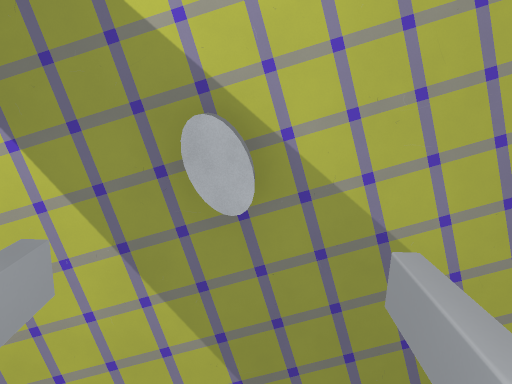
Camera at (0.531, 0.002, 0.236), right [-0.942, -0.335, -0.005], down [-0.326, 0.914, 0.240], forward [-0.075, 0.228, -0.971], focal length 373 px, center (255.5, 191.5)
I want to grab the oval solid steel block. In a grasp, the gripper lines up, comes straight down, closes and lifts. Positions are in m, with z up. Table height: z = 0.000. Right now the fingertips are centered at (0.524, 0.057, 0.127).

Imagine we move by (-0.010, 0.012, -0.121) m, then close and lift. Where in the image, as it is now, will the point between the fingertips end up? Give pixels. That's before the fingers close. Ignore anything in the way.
(248, 209)

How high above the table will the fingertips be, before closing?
0.007 m

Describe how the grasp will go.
It slips out as the fingers close.

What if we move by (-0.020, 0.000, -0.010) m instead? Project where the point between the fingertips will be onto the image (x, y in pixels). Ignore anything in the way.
(276, 278)

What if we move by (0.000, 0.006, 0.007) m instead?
(212, 300)
